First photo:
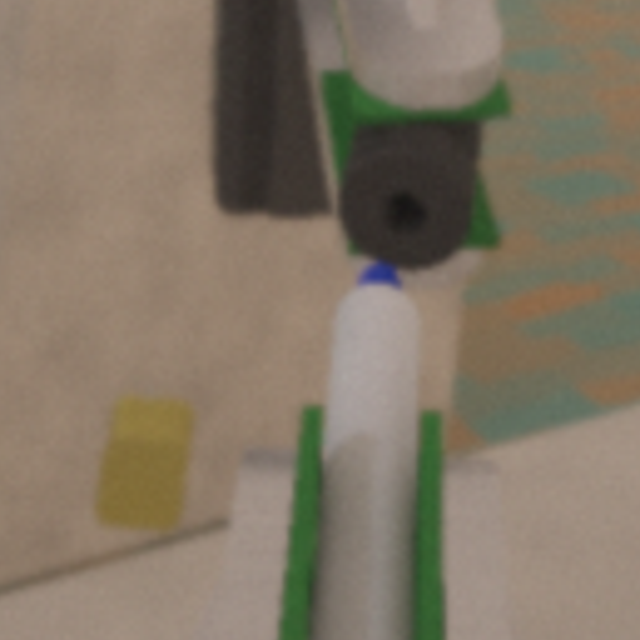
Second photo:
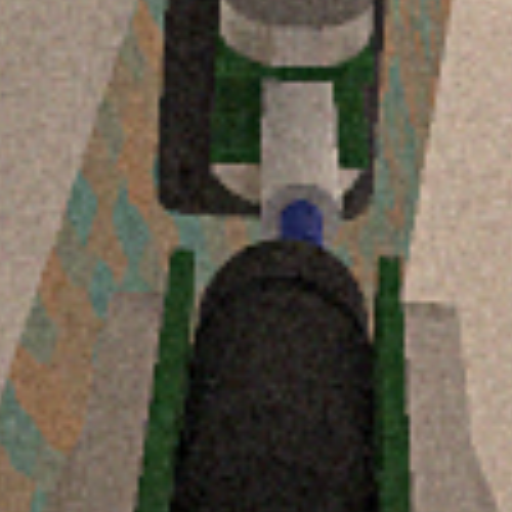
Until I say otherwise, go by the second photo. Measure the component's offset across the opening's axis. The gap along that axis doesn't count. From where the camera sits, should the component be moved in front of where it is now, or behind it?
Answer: in front
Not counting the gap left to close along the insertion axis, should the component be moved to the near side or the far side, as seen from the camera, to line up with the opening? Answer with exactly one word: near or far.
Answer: near
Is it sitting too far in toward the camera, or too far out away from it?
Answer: Too far out away from it
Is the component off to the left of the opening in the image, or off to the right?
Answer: It's off to the right.
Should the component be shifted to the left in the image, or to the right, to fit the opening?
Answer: It should be shifted to the left.
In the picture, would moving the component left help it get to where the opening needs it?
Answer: Yes
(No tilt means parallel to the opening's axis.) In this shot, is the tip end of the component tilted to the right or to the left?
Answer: It's tilted to the right.
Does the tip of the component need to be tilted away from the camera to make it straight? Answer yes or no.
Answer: no
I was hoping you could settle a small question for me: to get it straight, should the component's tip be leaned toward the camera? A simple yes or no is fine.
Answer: Yes
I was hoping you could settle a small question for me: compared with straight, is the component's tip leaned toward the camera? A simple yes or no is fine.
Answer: No
